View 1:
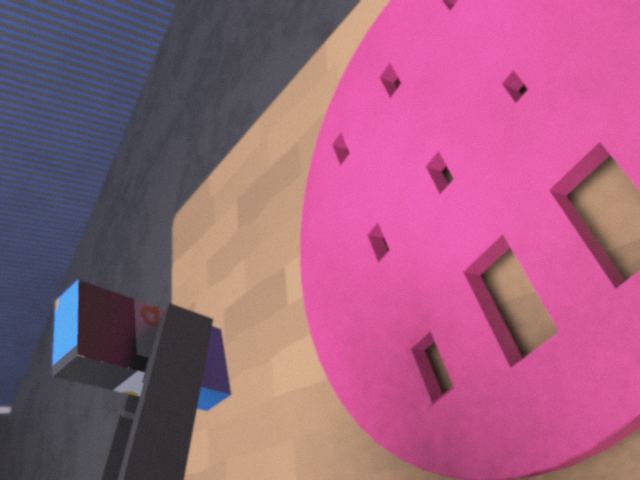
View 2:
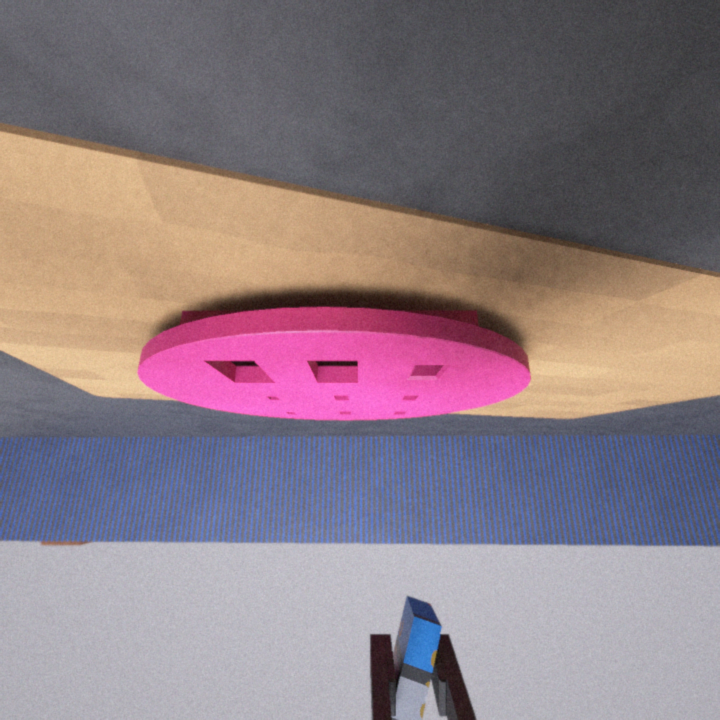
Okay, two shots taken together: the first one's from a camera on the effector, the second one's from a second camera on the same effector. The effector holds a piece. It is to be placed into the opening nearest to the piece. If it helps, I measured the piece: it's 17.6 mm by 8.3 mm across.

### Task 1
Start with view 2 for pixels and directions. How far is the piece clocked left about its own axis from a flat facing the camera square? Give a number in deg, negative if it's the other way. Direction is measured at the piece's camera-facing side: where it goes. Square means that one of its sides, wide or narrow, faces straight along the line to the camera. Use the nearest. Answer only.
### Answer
-14
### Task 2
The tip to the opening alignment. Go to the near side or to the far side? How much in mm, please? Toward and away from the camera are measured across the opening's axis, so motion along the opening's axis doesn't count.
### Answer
11 mm to the far side
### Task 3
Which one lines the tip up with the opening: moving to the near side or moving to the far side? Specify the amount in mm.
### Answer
11 mm to the far side
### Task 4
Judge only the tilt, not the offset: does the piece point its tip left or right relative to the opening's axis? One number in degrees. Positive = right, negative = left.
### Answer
17
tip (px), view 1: (214, 369)
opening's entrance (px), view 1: (427, 366)
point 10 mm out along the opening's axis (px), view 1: (404, 364)
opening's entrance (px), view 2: (427, 373)
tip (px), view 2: (423, 609)
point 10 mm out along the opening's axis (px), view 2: (428, 397)
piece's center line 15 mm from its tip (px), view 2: (410, 664)
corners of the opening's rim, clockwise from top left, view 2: (417, 366), (446, 366), (435, 379), (410, 379)
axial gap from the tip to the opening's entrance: 79 mm
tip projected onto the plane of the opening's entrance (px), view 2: (412, 366)
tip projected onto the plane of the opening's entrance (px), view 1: (454, 382)
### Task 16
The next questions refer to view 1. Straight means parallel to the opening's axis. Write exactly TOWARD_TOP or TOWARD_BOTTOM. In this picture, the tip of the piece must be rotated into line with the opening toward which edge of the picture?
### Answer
TOWARD_TOP
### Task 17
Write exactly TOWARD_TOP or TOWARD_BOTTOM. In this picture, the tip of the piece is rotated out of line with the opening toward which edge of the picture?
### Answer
TOWARD_BOTTOM
